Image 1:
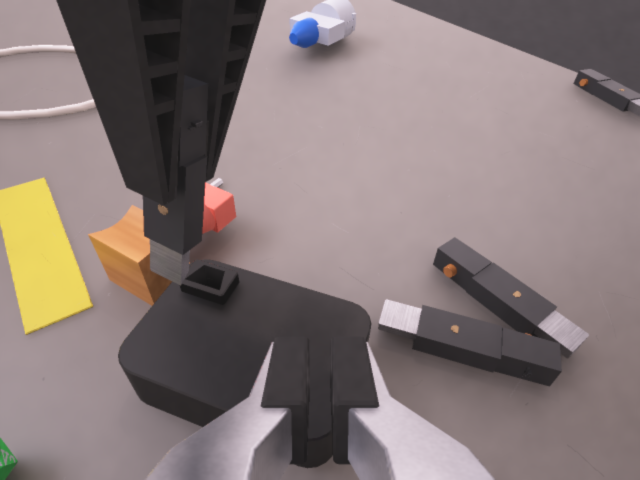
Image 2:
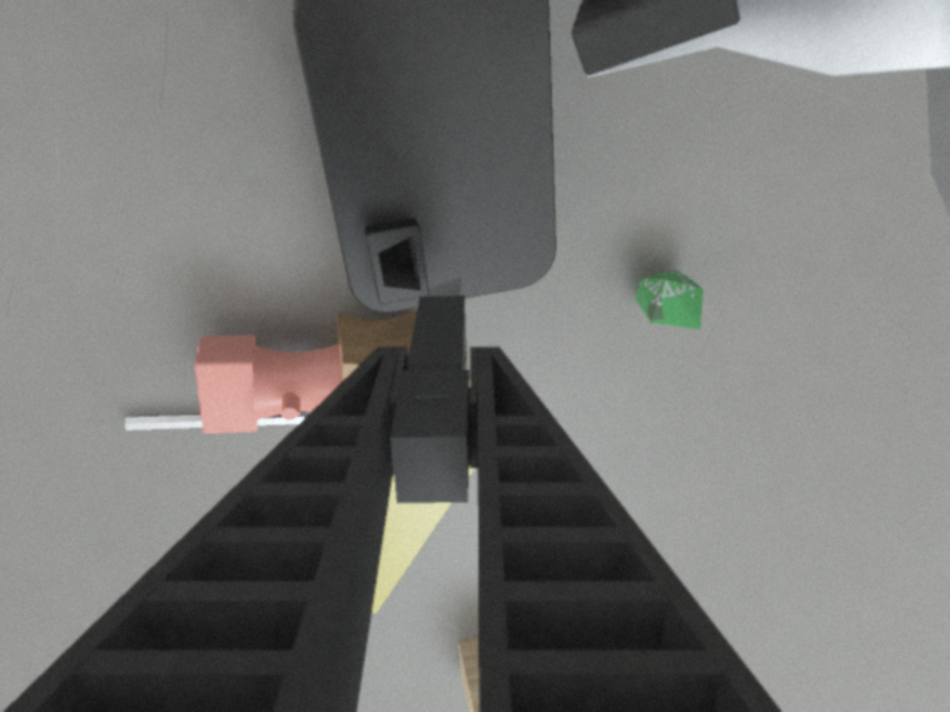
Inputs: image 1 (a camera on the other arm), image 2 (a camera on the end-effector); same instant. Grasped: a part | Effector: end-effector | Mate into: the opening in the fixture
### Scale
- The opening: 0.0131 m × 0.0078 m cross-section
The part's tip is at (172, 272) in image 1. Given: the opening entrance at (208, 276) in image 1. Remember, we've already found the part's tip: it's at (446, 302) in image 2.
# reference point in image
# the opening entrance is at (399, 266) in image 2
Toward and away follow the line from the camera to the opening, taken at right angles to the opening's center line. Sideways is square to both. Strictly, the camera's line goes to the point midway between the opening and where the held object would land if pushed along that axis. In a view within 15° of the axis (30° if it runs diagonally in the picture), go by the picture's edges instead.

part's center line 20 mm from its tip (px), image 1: (173, 219)
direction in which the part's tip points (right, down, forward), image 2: [0.00, -0.45, 0.89]
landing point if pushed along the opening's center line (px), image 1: (177, 288)
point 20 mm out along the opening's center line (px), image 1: (197, 231)
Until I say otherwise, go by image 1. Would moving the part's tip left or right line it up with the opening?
right
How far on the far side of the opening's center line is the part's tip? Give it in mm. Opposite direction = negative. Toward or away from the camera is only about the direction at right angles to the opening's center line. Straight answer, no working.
-1.5
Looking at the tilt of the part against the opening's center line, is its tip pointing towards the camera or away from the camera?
towards
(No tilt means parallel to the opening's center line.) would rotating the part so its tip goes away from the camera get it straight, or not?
yes
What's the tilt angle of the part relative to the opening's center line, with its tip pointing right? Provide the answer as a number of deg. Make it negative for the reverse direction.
-13
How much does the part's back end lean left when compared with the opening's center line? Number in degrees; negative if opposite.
-13
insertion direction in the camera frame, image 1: [-0.02, 0.72, 0.69]
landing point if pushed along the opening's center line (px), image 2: (440, 286)
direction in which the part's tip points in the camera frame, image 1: [-0.21, 0.80, 0.57]
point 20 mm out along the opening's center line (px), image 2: (412, 312)
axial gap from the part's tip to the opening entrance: 7.4 mm
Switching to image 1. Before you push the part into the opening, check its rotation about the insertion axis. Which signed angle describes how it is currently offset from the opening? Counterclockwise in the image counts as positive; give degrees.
-5°
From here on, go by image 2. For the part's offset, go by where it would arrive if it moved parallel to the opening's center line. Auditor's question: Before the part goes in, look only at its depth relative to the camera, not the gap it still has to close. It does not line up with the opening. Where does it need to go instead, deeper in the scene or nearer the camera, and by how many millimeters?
Nearer the camera, 7.5 mm
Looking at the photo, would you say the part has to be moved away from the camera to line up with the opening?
No
